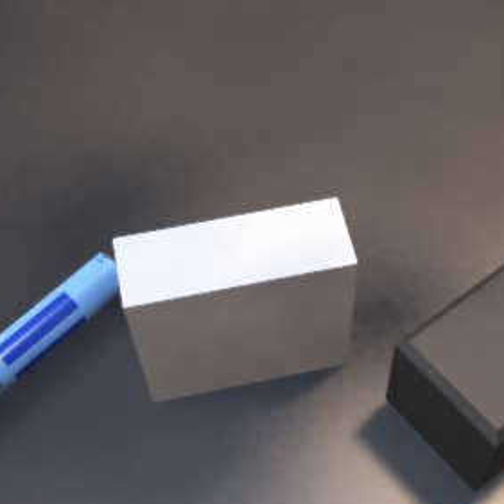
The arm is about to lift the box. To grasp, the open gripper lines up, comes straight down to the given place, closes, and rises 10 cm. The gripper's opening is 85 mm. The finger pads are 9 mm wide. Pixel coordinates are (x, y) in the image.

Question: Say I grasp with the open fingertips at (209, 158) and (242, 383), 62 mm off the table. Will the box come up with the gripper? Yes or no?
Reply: Yes
